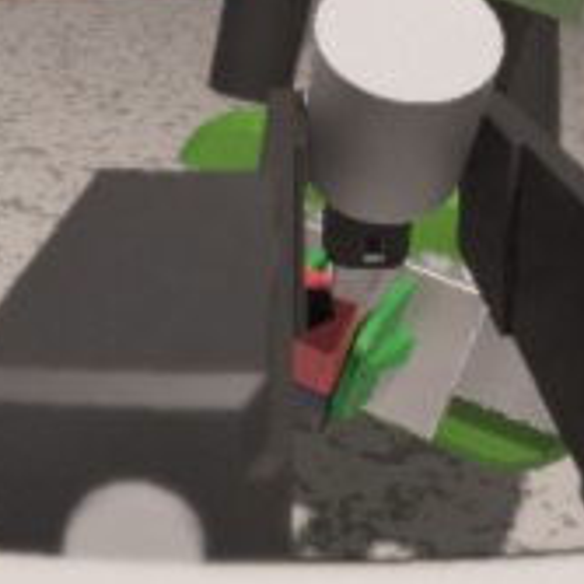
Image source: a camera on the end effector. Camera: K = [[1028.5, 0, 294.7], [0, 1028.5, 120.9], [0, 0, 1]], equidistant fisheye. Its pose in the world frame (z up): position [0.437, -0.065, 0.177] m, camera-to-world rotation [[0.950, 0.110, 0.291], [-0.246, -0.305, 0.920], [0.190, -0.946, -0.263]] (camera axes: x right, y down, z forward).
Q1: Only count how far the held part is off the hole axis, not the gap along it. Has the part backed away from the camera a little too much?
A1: No
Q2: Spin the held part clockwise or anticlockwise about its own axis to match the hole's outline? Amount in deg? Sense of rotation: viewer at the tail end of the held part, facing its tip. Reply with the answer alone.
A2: 26° clockwise
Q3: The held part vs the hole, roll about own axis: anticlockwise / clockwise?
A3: anticlockwise
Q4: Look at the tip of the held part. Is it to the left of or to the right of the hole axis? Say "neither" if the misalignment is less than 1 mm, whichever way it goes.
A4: right
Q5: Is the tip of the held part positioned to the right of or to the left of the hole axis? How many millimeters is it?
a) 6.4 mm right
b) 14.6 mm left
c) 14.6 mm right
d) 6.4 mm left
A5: a
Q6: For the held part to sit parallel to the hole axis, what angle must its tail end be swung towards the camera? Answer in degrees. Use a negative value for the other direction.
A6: -1
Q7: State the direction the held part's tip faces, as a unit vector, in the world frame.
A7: [0.24, 0.56, -0.80]
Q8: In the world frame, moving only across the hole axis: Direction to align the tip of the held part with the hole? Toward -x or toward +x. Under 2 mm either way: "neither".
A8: -x
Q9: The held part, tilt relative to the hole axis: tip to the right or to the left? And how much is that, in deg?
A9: 4° left
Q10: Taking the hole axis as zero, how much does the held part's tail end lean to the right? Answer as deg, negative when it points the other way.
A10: 4
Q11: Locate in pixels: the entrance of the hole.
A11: [311, 307]
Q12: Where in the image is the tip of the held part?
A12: [354, 283]
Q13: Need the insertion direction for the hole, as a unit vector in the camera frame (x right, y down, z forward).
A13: [0.00, 0.63, 0.77]
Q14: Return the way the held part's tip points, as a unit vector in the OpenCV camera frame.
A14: [-0.06, 0.61, 0.79]
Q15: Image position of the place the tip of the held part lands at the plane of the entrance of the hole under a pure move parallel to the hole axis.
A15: [350, 320]
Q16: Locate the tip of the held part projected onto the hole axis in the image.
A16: [312, 269]
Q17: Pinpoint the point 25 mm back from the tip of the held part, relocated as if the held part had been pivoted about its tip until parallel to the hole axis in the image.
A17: [363, 186]
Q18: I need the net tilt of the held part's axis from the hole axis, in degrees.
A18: 4
